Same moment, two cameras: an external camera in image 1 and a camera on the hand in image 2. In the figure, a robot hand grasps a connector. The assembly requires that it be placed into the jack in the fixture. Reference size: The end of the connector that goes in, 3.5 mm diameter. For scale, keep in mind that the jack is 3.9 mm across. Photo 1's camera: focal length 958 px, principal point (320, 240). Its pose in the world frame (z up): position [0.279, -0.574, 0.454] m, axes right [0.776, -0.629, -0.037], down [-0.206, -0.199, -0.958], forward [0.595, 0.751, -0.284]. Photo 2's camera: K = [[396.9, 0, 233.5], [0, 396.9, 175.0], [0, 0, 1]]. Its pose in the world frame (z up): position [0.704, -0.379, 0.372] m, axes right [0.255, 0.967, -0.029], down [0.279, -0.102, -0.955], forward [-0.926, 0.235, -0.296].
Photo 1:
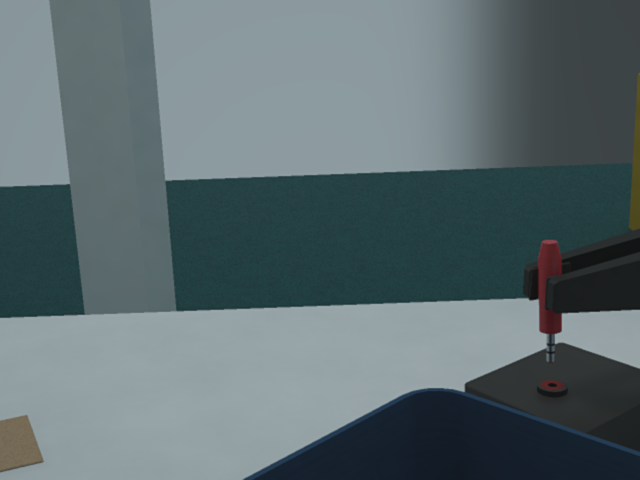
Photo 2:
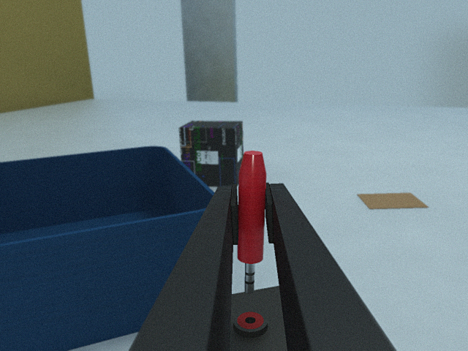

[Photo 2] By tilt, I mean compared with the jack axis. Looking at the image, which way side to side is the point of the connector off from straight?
Left
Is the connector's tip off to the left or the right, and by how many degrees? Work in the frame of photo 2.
The left, 3°
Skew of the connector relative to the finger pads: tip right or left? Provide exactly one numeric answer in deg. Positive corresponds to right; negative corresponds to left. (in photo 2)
-4
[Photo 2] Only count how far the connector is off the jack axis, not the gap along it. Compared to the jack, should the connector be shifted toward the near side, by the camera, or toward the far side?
Toward the near side, 1.4 mm.
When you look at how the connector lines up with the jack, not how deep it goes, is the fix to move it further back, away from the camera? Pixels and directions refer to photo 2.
No
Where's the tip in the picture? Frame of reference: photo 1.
(550, 361)
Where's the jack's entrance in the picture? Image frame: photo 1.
(552, 385)
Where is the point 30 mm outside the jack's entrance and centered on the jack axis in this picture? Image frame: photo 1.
(554, 318)
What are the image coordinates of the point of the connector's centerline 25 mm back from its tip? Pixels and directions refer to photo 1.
(550, 305)
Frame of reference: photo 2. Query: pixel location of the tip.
(249, 292)
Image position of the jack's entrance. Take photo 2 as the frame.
(250, 320)
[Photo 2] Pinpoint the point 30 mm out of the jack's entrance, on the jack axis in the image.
(248, 247)
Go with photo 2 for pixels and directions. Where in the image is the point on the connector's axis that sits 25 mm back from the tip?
(251, 228)
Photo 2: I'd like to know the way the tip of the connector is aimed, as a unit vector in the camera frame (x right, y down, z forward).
[-0.02, 0.96, 0.28]
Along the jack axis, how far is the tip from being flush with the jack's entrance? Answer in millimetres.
11.1 mm
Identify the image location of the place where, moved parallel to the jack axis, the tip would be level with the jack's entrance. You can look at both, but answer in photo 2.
(249, 317)
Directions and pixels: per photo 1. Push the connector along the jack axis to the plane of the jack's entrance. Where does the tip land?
(550, 386)
